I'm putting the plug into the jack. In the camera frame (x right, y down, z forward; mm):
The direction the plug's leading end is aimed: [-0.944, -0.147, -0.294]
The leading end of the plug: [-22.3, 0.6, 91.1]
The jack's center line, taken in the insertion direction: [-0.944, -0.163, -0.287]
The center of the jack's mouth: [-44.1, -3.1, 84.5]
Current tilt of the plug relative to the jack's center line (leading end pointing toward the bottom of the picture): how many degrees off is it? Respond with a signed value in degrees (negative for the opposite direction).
+1
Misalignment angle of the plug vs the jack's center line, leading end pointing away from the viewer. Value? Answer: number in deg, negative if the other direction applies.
0
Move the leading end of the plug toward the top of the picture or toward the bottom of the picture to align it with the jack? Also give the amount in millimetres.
0 mm
